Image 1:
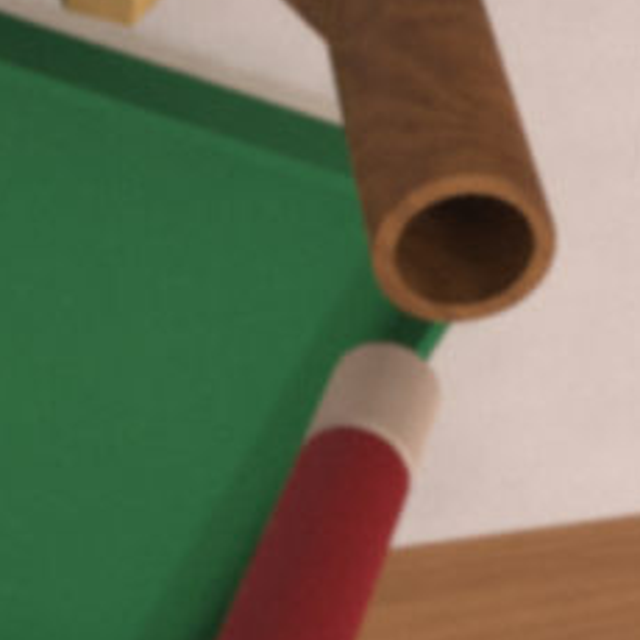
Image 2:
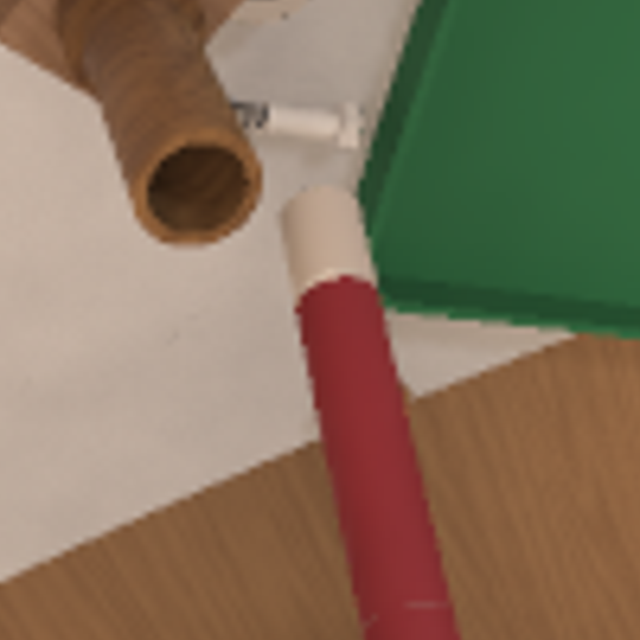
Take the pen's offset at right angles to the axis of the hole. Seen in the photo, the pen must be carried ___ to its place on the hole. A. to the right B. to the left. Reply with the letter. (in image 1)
A
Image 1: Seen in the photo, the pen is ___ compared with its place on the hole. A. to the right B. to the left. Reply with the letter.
B
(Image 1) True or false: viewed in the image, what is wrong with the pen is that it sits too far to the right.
False
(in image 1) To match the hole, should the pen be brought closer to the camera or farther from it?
Closer
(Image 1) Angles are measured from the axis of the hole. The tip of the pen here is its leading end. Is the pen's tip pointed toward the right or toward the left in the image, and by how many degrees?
Toward the right, 17°
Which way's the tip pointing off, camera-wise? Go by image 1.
Away from the camera.
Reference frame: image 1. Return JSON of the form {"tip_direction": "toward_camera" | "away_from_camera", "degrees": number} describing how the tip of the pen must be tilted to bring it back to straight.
{"tip_direction": "toward_camera", "degrees": 12}
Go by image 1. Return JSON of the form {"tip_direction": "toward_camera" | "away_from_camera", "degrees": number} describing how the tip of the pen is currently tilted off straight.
{"tip_direction": "away_from_camera", "degrees": 12}
